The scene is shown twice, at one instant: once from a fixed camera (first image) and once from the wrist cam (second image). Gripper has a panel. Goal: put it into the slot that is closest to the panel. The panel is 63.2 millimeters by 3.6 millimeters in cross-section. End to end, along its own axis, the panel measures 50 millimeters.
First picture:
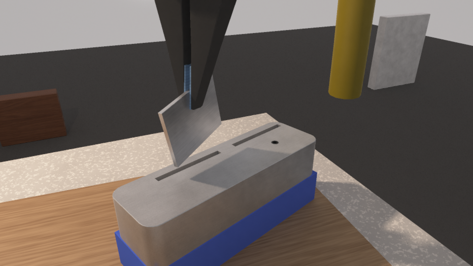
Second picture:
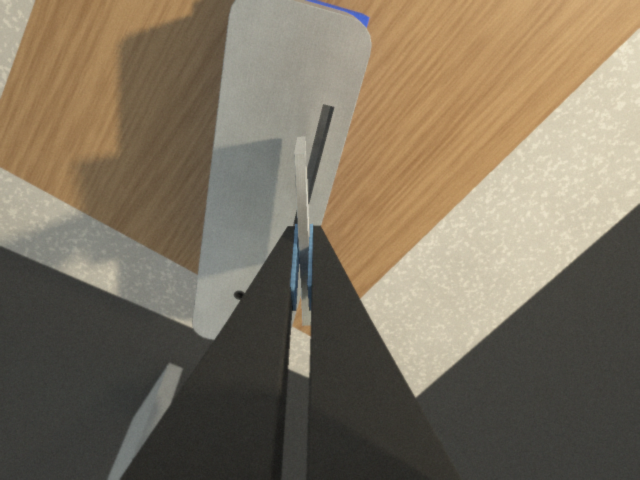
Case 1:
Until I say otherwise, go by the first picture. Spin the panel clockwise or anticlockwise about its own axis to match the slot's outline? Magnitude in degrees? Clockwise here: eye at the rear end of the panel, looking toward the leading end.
15° clockwise
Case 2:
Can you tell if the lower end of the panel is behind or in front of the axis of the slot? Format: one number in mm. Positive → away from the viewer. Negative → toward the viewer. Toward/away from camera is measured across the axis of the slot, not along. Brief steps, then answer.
The first picture: leading end at [199, 143], slot at [190, 164]
The second picture: leading end at [304, 207], slot at [311, 172]
Let g be the gap along the axis, d the offset away from the first picture's camera, and s the offset to the right in the first picture
s ≈ 9.1 mm
In the first picture it looks 16.8 mm out along the axis: 0.85 g + 0.52 d - 0.01 s = 16.8
In the second picture it looks -3.0 mm across the axis (right is positive): 0.67 d - 0.74 s = -3.0
Solving: g = 16.5 mm, d = 5.6 mm
Final answer: 5.6
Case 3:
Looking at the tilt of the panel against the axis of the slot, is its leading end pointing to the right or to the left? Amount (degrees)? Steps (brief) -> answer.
Leading end at [199, 143]
50 mm back along its center line: [187, 91]
If it were straight, that would be at [196, 86]
The difference has a component of 9.7 px to the left
At about 1.32 px/mm, that's 9.7 / 1.32 = 7.3 mm
Its rear end leans asin(7.3 / 50) = 8° that way, so its leading end points to the right
Final answer: 8° right
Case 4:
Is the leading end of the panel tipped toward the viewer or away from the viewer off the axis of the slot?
Away
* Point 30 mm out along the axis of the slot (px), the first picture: [187, 132]
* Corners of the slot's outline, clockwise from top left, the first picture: [154, 178], [217, 150], [221, 152], [158, 181]
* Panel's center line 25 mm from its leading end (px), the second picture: [304, 224]
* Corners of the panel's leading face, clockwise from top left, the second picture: [297, 136], [305, 136], [310, 270], [303, 270]
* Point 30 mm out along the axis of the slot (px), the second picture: [311, 200]
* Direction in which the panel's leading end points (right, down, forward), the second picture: [-0.03, -0.34, 0.94]
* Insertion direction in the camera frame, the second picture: [-0.01, -0.52, 0.85]
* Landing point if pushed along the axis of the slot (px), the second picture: [305, 192]
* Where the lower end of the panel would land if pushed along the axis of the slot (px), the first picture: [200, 160]
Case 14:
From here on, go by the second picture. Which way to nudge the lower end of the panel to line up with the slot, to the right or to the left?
Right
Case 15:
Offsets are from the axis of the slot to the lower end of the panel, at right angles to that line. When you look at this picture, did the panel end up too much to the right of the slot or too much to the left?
left
